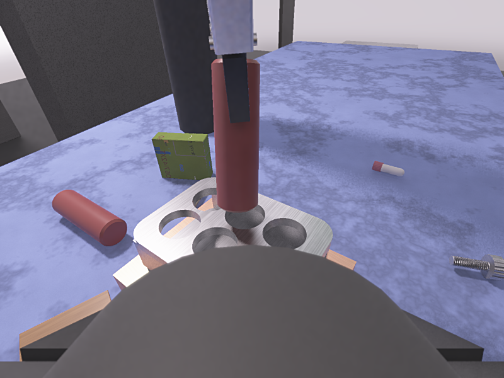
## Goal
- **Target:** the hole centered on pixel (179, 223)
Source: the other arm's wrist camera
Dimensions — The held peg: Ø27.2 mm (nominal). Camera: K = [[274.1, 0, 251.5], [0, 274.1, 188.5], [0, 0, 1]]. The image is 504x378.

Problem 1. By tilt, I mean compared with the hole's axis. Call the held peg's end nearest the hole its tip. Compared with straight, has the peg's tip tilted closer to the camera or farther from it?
Closer to the camera.
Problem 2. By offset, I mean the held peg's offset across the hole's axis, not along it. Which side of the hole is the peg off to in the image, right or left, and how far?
Right, 40 mm
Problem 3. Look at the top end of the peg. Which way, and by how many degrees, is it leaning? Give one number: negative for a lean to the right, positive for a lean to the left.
-6°
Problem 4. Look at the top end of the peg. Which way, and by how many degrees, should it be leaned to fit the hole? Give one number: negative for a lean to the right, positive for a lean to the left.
+6°
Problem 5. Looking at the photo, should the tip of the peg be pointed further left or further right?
It should be pointed further right.
